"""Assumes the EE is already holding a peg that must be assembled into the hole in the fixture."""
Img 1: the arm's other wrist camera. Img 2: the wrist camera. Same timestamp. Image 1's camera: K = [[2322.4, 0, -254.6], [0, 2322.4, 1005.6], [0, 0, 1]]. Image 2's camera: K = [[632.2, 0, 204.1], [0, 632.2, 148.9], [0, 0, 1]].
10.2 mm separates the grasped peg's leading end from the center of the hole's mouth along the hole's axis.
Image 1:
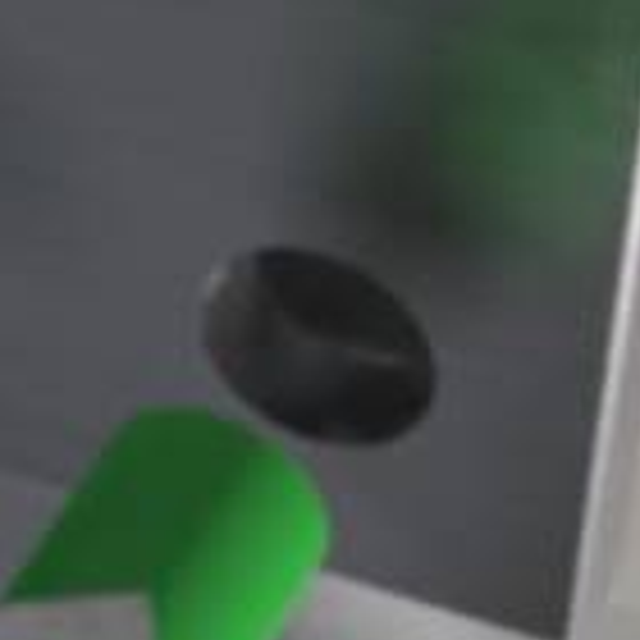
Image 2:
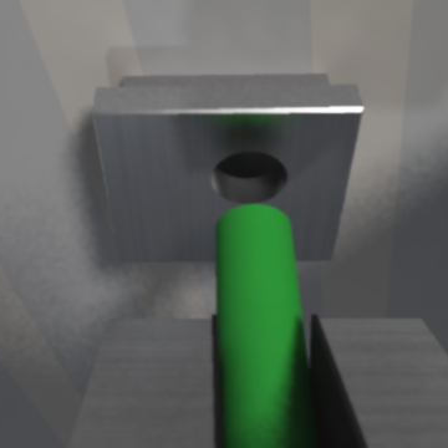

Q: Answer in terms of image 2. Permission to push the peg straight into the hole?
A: Yes. It's lined up and straight, so push it straight in.
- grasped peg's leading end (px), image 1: [214, 499]
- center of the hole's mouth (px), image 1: [314, 350]
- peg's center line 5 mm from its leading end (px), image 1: [164, 576]
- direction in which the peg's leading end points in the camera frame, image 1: [0.53, -0.78, 0.35]
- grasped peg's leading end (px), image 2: [252, 229]
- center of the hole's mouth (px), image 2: [249, 178]
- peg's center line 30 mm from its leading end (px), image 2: [267, 434]
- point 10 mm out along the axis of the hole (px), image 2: [252, 227]
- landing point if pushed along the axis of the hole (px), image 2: [249, 179]
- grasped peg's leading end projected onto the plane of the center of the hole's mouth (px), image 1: [311, 350]
